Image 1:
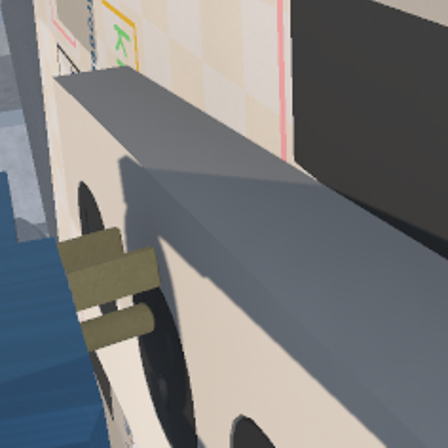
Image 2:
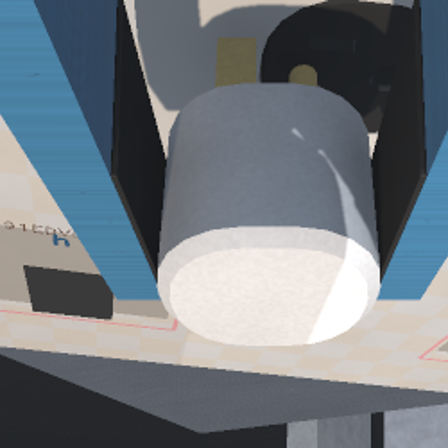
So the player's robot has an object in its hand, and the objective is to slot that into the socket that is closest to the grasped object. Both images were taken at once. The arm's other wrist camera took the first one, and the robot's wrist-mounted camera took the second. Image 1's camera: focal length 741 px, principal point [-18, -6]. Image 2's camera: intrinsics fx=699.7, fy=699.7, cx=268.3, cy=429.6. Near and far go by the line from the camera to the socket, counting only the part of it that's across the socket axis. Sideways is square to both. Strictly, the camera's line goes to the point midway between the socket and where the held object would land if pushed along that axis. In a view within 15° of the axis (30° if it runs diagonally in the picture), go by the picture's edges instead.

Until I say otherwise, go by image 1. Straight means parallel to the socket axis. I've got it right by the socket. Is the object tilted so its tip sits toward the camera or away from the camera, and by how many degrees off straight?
Tip away from the camera, 9°
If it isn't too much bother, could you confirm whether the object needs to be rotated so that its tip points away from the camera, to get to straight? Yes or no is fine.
No
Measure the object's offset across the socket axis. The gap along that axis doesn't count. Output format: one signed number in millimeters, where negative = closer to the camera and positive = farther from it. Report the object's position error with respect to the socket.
-7.5
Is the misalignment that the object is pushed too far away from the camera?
No
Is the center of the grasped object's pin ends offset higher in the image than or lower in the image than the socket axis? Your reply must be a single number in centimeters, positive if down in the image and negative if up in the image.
-1.28
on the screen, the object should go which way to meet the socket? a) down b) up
a
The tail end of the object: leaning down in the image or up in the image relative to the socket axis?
Down
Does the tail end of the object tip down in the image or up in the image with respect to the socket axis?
Down
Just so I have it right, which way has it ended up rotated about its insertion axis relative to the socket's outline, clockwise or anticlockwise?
Anticlockwise
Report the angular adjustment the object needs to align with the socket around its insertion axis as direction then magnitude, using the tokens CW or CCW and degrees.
CW 6
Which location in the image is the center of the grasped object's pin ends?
[143, 283]
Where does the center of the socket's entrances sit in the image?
[161, 362]
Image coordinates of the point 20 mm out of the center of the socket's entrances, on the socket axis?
[49, 384]
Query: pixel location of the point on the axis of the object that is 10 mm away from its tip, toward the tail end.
[91, 299]
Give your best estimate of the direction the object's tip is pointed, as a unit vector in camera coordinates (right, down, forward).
[0.95, -0.16, 0.28]
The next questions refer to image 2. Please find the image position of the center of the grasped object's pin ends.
[268, 75]
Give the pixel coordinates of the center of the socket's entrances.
[354, 75]
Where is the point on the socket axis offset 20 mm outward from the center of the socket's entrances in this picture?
[355, 177]
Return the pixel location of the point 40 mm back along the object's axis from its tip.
[268, 262]
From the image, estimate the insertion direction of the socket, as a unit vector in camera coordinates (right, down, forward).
[0.03, -0.97, 0.25]
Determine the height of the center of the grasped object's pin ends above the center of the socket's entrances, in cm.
0.14 cm
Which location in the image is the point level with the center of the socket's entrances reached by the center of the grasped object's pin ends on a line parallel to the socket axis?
[269, 68]
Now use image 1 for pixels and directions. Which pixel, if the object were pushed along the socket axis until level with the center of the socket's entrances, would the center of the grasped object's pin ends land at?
[151, 281]
